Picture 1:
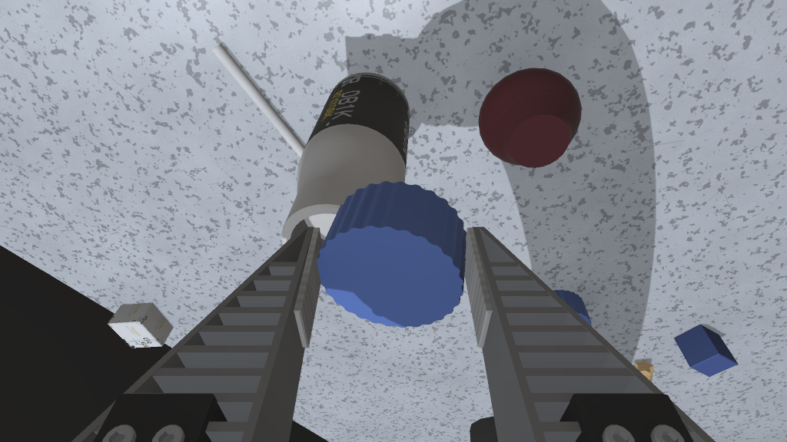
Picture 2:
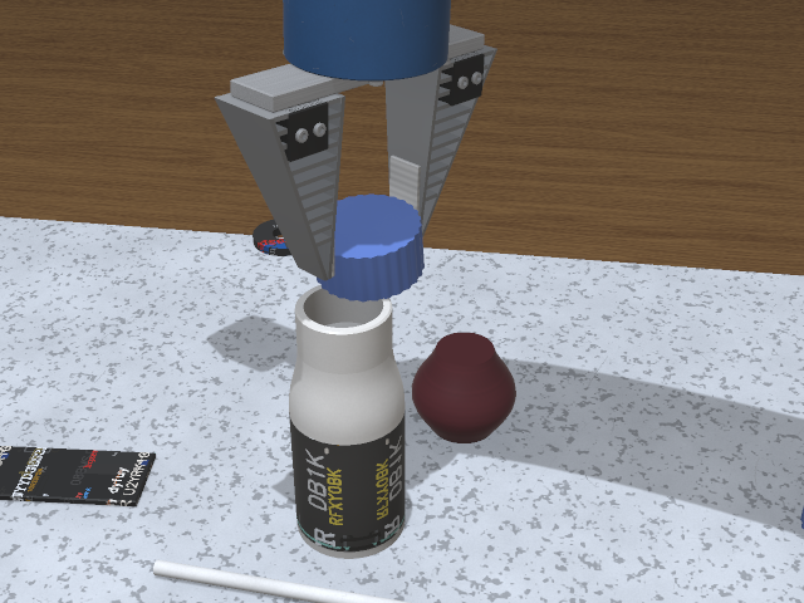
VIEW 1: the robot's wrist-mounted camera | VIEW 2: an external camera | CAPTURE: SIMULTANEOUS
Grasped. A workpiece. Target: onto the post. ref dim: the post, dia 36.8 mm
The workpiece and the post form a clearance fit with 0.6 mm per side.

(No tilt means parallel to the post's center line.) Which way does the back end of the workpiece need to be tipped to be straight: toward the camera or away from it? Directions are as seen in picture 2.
The back end needs to be tipped away from the camera.

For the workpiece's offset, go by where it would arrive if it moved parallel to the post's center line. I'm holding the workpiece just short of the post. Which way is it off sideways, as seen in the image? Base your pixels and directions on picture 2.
Right.

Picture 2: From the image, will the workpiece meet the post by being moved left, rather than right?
Yes

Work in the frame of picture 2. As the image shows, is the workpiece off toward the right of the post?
Yes

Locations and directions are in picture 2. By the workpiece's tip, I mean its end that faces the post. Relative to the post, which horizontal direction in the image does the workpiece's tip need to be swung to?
Left

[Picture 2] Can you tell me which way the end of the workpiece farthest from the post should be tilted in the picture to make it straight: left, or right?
Right

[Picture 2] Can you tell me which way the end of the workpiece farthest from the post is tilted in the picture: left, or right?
Left

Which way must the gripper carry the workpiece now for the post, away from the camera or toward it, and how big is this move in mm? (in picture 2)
Toward the camera, 22.8 mm.

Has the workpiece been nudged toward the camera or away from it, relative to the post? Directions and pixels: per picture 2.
Away from it
